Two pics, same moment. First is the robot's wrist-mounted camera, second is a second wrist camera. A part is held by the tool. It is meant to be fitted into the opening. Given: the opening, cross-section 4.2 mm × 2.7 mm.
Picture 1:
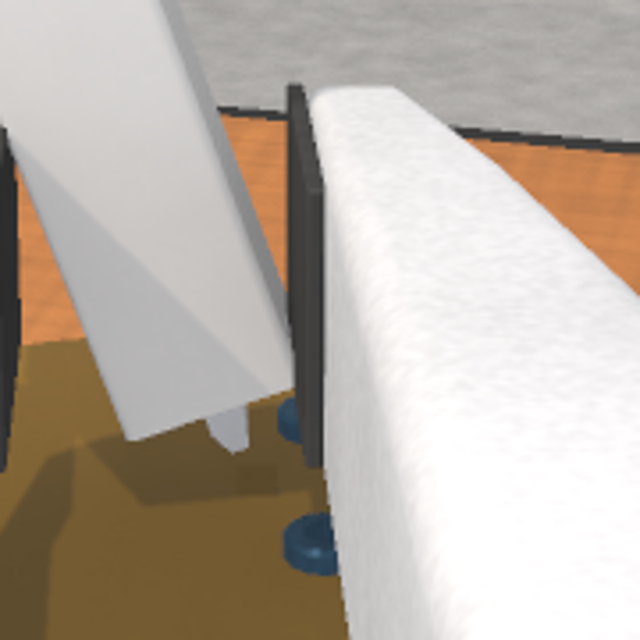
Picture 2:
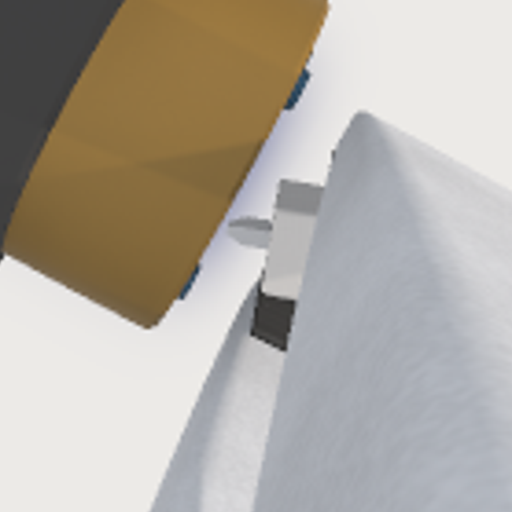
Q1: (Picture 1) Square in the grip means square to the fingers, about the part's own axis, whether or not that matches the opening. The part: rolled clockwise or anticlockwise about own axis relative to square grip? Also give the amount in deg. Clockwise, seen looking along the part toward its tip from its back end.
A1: Unclear from this view: probably between 16° clockwise and 13° anticlockwise. A closer look or another angle would help.
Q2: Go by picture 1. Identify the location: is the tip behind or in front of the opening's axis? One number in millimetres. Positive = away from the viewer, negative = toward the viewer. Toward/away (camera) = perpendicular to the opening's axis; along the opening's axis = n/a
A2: -0.3
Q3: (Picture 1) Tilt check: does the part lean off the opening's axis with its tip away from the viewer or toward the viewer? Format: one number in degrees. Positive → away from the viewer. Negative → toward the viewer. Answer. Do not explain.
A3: 0
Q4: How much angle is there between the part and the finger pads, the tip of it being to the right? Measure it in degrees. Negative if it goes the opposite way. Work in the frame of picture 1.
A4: 19
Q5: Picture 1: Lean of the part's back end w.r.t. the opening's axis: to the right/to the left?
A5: left
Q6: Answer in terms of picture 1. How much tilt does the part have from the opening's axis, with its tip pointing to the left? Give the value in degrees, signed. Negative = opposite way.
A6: -19
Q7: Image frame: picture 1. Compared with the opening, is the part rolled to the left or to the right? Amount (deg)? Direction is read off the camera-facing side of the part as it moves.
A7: Hard to tell from this view: probably between 15° left and 14° right. A closer look or another angle would help.
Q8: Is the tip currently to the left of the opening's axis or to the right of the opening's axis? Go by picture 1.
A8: left
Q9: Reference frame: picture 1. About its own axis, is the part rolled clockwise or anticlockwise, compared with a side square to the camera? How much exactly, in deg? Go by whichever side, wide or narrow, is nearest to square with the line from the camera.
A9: Hard to tell from this view: somewhere between 15° clockwise and 14° anticlockwise. I'd look again from closer, or from another side.
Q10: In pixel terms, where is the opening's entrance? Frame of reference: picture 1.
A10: (257, 479)
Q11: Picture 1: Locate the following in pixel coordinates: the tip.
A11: (239, 444)
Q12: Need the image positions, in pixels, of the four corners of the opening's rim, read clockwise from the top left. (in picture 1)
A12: (236, 463), (277, 463), (278, 495), (236, 495)
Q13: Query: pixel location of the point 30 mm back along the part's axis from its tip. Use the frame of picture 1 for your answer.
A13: (81, 33)
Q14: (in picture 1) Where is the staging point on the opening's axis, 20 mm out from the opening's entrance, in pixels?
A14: (257, 197)
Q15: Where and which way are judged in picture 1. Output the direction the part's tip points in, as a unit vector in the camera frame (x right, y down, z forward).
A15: [0.33, 0.91, 0.24]
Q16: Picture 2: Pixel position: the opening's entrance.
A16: (204, 224)
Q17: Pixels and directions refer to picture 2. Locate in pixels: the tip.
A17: (227, 227)
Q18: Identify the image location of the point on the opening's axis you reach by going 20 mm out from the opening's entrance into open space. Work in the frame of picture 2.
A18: (342, 296)
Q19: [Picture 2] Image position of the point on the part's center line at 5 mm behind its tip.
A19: (266, 234)
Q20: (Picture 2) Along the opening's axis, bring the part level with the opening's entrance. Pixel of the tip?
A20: (208, 217)
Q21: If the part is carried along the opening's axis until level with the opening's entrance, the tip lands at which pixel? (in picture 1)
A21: (239, 481)
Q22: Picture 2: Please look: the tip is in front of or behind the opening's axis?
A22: in front
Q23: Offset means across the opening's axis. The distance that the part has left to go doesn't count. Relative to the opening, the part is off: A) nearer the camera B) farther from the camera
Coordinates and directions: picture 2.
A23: A
